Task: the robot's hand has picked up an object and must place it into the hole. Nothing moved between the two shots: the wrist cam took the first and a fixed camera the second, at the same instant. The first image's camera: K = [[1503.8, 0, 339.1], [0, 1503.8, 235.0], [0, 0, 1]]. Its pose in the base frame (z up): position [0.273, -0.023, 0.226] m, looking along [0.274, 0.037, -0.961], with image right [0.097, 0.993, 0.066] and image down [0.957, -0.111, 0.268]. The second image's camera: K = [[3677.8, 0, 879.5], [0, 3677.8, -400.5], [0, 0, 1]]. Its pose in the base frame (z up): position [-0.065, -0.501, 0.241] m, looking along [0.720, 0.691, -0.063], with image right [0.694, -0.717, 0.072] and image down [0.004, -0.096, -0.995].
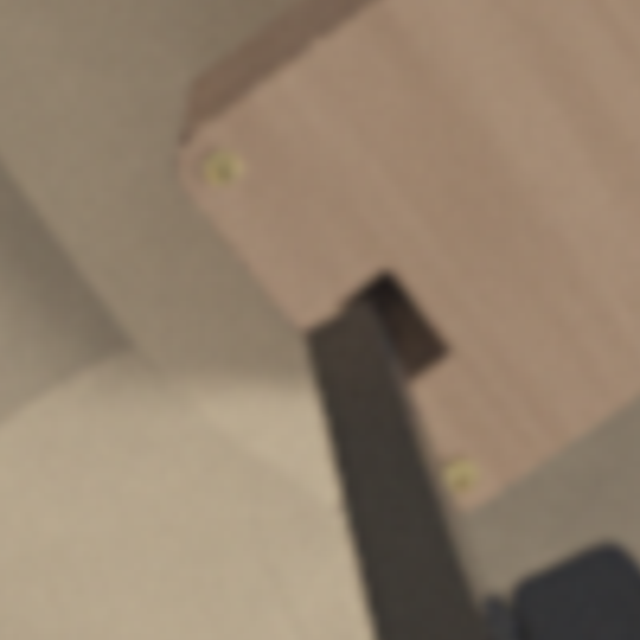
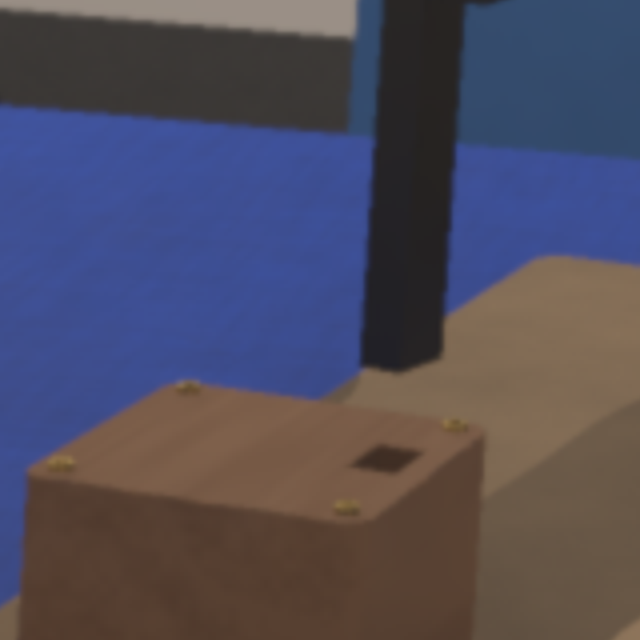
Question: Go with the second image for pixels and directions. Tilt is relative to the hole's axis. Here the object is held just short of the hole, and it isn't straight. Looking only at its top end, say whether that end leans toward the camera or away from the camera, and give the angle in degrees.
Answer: Away from the camera, 2.7°

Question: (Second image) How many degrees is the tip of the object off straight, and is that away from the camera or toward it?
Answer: 2.7°, toward the camera

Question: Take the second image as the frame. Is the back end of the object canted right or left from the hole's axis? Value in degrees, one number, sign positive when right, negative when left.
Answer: 0.1

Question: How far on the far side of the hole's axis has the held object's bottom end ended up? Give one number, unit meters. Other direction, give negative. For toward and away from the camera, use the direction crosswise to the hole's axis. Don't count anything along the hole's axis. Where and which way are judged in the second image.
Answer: -0.0061

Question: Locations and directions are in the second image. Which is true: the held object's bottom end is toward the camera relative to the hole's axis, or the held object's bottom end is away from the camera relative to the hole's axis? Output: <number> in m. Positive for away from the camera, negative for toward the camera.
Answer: -0.0061

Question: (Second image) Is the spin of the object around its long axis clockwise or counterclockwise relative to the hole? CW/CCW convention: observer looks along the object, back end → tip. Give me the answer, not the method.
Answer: clockwise

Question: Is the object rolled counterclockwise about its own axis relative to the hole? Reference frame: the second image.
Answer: no
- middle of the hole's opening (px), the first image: [393, 329]
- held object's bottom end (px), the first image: [359, 364]
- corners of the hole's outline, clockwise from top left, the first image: [332, 306], [388, 266], [453, 352], [398, 391]
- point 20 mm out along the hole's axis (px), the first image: [410, 386]
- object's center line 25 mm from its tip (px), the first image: [388, 458]
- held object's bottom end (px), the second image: [400, 363]
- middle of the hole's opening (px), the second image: [387, 458]
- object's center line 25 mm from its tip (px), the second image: [410, 219]
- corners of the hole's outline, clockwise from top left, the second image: [348, 466], [378, 444], [425, 450], [395, 473]
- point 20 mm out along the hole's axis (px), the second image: [394, 346]
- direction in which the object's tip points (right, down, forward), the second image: [-0.07, 1.00, 0.02]
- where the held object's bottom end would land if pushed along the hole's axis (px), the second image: [394, 469]
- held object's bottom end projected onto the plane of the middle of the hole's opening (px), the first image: [348, 313]

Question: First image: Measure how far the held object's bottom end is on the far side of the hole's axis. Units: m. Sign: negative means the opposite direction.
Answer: -0.0037
